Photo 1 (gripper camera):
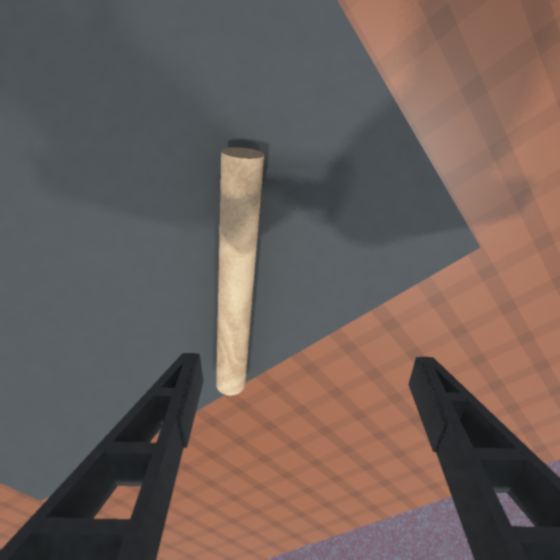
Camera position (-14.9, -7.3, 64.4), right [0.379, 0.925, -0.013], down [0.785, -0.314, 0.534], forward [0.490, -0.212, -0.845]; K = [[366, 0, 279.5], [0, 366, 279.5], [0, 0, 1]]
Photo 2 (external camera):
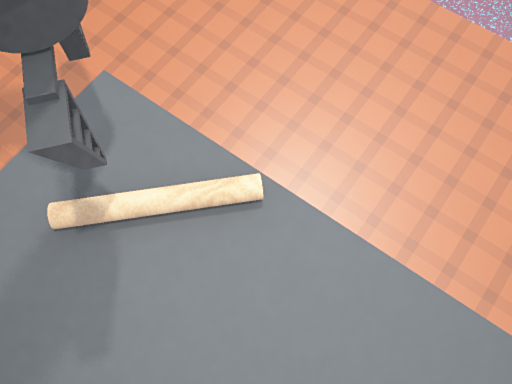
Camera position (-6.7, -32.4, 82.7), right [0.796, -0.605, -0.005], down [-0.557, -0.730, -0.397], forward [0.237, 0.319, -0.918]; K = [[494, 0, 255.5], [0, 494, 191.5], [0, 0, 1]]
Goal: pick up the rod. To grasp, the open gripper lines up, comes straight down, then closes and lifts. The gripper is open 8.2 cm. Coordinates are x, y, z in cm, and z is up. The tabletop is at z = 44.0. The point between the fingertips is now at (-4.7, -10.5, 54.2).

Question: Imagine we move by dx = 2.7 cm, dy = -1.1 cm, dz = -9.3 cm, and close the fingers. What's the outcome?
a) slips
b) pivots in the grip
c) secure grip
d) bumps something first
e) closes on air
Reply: d

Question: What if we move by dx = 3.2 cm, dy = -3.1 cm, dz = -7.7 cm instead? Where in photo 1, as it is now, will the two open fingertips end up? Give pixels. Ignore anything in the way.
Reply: (206, 325) and (337, 327)

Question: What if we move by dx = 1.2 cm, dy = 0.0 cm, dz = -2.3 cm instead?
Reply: (224, 348) and (402, 350)

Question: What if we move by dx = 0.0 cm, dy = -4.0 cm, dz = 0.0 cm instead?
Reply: (117, 392) and (314, 395)
